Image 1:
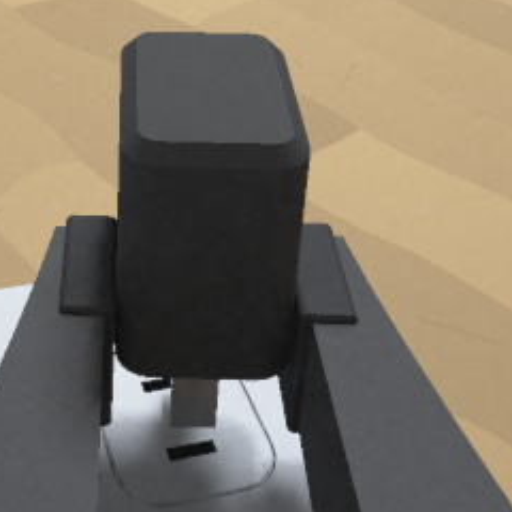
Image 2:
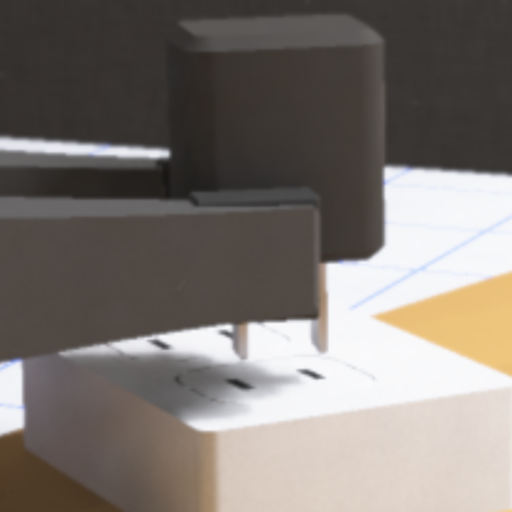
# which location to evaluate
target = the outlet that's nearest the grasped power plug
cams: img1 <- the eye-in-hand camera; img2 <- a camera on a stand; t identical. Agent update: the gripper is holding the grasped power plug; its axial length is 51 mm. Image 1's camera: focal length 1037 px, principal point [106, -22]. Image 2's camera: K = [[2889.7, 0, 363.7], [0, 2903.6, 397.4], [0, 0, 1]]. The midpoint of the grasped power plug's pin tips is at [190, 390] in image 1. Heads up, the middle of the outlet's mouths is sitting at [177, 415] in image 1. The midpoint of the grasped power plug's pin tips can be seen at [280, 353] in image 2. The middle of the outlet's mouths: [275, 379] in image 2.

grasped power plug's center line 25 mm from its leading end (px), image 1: [198, 251]
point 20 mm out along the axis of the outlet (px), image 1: [184, 308]
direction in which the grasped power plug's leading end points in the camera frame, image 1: [-0.01, 0.91, 0.41]
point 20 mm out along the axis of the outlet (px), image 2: [274, 254]
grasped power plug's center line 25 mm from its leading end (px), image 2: [276, 195]
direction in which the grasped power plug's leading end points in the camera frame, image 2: [0.01, 0.97, 0.26]
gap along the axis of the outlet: 4.6 mm
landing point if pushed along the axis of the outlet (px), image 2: [280, 381]
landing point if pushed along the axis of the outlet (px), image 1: [188, 413]

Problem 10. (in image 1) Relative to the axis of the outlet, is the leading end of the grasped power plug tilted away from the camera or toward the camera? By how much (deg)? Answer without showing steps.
1 degree away

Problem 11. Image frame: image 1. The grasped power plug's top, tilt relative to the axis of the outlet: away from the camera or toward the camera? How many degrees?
1 degree toward

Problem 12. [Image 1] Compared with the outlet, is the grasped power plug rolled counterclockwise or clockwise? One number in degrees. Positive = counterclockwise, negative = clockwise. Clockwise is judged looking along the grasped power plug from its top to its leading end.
-16

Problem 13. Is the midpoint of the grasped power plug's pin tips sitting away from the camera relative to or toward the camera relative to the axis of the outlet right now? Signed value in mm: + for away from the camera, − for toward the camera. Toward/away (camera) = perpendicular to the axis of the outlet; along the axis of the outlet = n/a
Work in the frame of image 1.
0.6

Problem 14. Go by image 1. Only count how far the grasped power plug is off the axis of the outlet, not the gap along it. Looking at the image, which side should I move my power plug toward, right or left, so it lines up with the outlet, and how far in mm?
Left, 1.5 mm

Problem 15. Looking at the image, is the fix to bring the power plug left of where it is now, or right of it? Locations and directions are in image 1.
The fix is to bring it left.

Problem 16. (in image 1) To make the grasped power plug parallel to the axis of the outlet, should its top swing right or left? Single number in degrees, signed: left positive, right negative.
0

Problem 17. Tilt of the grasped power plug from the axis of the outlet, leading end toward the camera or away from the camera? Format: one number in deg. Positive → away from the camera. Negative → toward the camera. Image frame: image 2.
0

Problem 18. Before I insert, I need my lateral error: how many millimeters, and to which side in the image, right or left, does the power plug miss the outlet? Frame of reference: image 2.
0.7 mm, right

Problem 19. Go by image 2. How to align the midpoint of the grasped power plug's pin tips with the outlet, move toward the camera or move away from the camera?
away

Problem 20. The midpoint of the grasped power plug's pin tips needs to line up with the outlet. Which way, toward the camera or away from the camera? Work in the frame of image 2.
away
